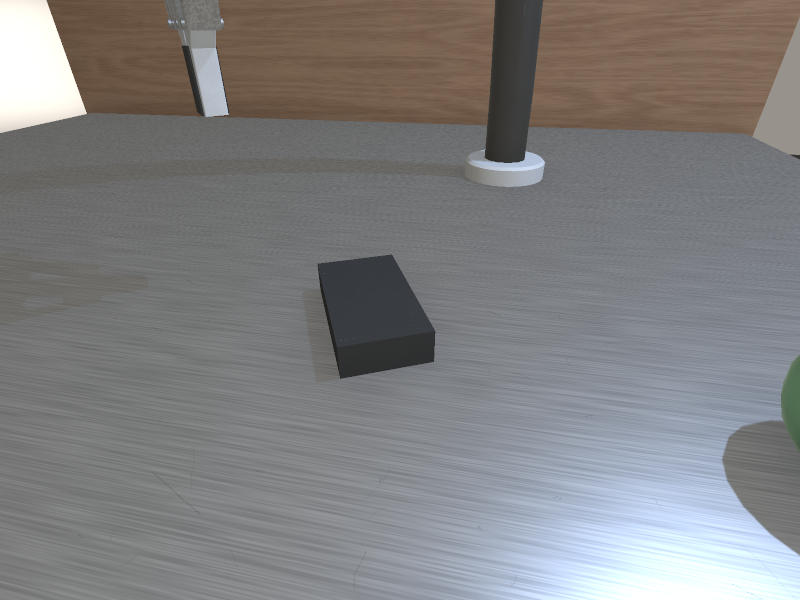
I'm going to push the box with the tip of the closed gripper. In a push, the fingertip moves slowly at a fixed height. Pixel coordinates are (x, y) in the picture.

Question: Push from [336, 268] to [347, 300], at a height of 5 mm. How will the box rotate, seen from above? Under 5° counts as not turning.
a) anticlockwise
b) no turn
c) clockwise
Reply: a
